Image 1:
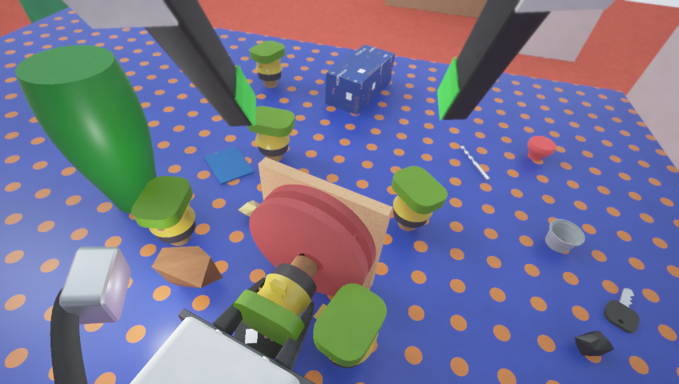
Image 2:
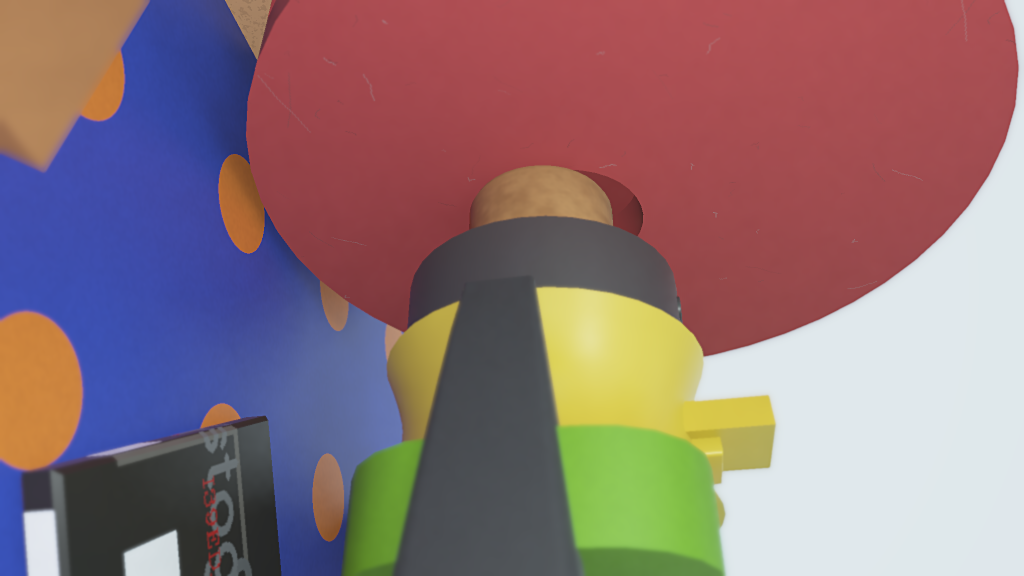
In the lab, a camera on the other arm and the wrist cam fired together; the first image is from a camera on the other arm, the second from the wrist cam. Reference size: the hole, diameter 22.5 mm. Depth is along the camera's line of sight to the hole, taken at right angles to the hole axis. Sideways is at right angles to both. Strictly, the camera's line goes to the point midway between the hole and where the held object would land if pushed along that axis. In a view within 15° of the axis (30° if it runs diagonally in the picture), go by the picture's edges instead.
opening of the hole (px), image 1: (310, 263)
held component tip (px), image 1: (306, 263)
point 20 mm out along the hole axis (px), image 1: (297, 284)
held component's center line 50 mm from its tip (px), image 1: (269, 319)
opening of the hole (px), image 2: (563, 223)
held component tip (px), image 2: (540, 211)
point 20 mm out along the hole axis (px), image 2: (568, 344)
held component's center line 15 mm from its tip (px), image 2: (542, 300)
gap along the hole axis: 0.2 mm
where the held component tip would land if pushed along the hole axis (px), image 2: (540, 210)
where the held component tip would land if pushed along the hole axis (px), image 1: (306, 263)

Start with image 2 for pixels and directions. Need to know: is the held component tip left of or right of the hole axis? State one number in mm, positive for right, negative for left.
-3.2

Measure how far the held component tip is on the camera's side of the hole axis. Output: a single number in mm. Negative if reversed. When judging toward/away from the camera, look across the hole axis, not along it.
+3.1

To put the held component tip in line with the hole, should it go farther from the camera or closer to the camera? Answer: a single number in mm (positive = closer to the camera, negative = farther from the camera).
-3.1

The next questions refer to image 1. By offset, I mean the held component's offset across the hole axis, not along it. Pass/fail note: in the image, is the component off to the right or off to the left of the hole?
Off to the left
